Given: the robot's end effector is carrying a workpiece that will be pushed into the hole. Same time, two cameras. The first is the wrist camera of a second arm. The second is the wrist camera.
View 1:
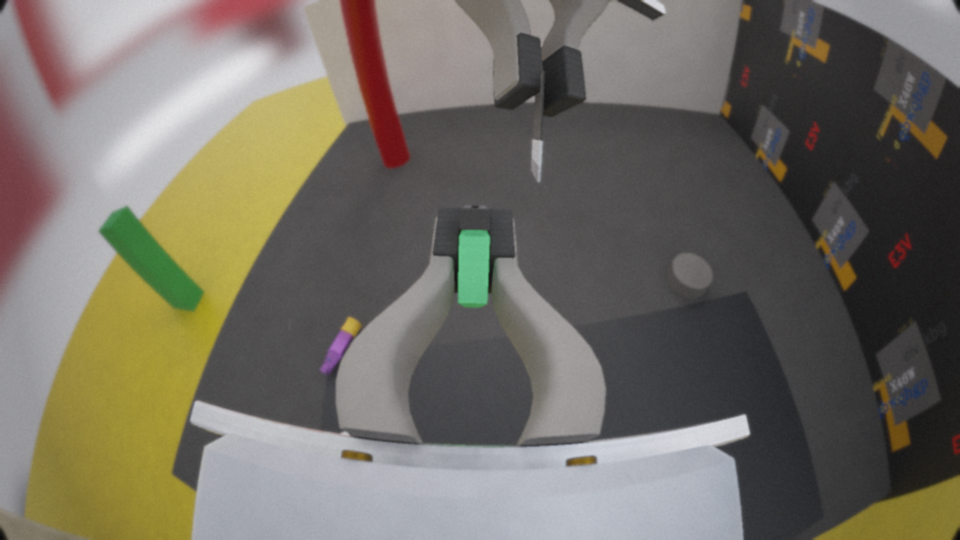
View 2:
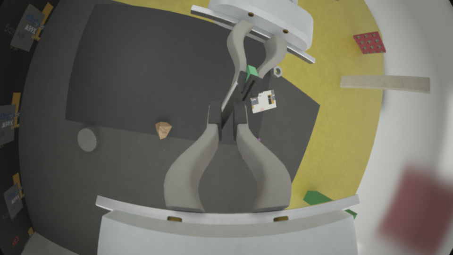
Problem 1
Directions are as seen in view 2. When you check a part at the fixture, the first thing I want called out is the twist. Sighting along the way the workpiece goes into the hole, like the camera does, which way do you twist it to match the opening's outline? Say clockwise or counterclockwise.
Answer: counterclockwise
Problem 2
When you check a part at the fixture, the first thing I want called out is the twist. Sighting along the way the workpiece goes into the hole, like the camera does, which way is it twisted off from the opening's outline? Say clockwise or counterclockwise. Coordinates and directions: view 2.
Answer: clockwise
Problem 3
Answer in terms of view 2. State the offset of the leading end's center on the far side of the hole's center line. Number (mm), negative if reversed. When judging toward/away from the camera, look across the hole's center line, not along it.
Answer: -7.3
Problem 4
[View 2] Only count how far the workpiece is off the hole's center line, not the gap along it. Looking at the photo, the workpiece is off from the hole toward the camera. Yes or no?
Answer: Yes
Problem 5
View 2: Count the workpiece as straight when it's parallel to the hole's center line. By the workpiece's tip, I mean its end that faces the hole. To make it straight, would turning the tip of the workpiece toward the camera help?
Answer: Yes
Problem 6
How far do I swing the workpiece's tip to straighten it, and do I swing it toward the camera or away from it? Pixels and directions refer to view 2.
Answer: 10°, toward the camera
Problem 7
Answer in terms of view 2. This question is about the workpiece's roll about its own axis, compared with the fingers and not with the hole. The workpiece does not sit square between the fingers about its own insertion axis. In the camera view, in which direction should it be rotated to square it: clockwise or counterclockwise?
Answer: Counterclockwise
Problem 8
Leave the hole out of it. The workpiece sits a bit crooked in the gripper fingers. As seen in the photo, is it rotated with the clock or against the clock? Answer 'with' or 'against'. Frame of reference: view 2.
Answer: with
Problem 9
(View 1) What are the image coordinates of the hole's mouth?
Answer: (475, 206)
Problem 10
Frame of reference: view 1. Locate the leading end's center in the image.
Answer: (535, 175)
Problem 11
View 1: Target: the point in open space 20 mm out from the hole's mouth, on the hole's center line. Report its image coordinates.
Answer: (477, 135)
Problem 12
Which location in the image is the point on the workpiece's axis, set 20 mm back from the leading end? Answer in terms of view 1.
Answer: (538, 104)
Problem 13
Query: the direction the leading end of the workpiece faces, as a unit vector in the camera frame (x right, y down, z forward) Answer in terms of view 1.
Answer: [-0.02, 0.92, 0.39]
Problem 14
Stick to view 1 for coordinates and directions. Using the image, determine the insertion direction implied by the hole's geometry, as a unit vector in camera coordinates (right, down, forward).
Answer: [-0.03, 0.98, 0.21]
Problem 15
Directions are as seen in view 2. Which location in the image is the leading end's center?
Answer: (226, 96)
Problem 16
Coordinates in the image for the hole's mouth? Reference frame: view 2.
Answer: (245, 95)
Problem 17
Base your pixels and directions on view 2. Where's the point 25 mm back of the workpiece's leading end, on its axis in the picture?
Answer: (229, 113)
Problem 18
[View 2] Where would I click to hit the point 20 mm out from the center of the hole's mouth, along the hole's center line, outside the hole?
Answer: (248, 111)
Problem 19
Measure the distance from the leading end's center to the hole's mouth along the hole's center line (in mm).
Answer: 9.5 mm
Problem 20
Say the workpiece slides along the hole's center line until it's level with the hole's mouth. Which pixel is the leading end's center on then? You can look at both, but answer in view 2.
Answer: (226, 89)
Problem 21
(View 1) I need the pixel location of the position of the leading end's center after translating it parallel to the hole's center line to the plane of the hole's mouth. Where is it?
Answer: (533, 208)
